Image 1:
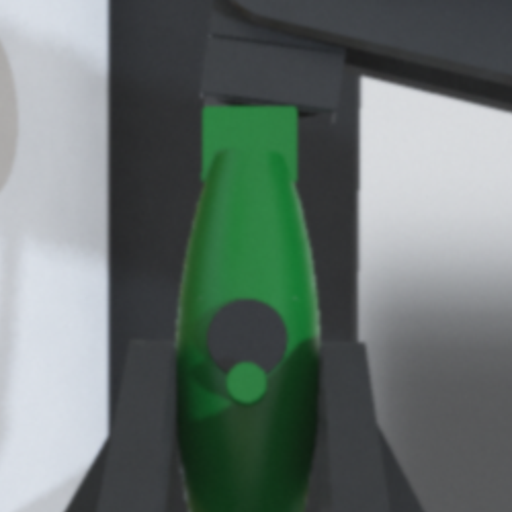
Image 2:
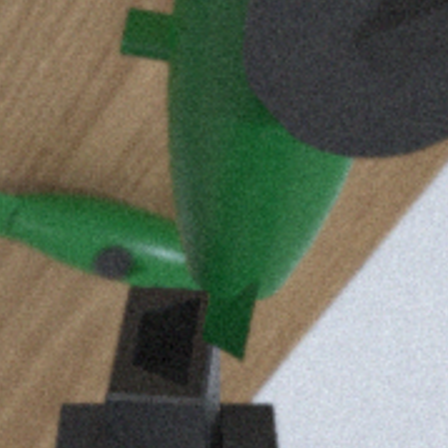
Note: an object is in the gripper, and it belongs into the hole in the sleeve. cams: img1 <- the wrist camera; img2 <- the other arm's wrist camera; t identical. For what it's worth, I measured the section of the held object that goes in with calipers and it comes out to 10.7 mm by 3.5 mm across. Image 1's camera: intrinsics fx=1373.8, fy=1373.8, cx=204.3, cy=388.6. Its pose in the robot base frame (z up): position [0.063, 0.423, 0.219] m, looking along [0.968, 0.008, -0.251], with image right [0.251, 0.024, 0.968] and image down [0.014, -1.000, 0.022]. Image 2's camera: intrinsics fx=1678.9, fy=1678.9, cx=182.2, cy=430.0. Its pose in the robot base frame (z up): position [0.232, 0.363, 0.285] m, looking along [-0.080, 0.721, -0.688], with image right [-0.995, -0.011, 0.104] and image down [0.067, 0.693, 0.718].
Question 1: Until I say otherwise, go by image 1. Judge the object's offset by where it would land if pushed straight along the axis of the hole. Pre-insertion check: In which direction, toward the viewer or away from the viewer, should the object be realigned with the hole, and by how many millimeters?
Away from the viewer, 4.9 mm

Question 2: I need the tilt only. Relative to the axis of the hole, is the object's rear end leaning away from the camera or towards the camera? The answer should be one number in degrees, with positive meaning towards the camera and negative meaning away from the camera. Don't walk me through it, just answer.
8

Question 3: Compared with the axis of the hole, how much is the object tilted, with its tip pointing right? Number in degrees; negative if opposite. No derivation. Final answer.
-8

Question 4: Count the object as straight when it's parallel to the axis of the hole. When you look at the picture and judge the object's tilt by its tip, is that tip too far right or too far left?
The tip is too far left.

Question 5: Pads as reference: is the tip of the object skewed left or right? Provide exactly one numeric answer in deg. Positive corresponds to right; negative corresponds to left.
0

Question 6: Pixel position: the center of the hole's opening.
(268, 110)

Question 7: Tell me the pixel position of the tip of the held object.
(250, 111)

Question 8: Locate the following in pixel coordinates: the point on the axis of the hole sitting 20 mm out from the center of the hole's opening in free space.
(243, 277)

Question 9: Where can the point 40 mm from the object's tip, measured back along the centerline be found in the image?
(246, 458)

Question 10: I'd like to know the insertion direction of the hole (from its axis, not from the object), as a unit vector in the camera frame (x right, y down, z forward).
[0.15, -0.99, -0.02]

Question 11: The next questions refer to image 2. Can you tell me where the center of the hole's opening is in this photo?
(165, 339)

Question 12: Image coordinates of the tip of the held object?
(227, 316)

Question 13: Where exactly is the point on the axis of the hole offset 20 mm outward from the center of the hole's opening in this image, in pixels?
(163, 122)

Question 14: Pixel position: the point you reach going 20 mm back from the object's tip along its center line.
(264, 122)

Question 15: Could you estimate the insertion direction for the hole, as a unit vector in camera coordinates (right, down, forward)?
[0.00, 0.78, 0.63]

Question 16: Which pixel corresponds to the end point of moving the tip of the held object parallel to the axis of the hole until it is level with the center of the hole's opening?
(227, 329)

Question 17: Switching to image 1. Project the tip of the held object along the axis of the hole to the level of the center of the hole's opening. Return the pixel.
(251, 99)

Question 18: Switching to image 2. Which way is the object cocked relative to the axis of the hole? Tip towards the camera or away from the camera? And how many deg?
away, 9°

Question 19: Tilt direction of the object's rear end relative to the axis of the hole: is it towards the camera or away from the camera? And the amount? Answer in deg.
towards, 9°
